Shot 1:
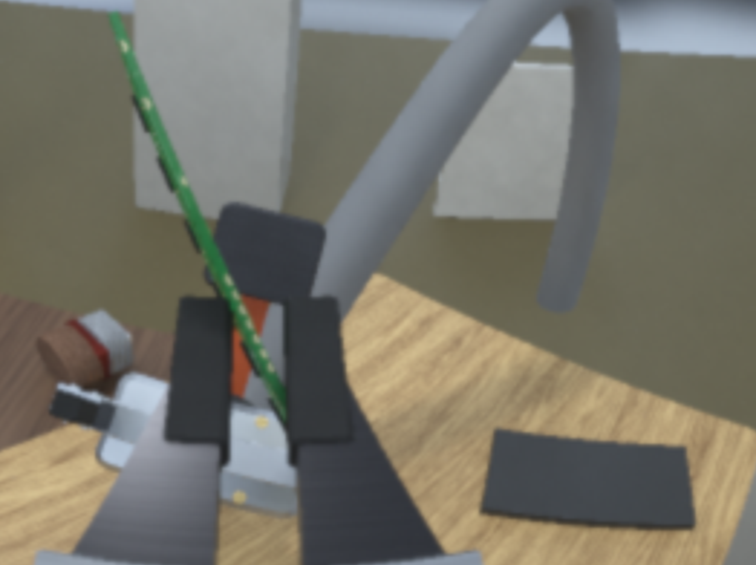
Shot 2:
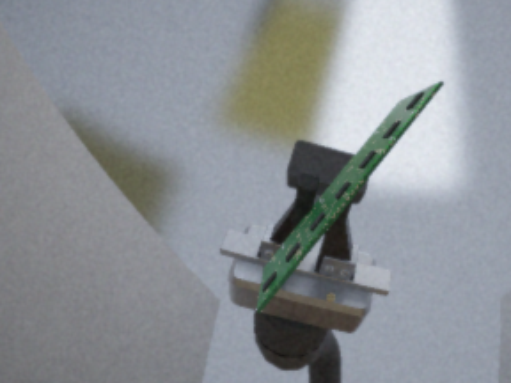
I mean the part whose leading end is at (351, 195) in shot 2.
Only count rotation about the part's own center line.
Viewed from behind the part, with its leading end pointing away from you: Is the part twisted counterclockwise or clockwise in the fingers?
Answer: Counterclockwise
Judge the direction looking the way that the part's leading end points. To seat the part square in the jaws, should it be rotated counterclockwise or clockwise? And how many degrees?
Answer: Clockwise, 24°
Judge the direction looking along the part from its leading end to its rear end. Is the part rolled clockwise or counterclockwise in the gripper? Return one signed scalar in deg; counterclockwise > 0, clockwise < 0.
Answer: -24
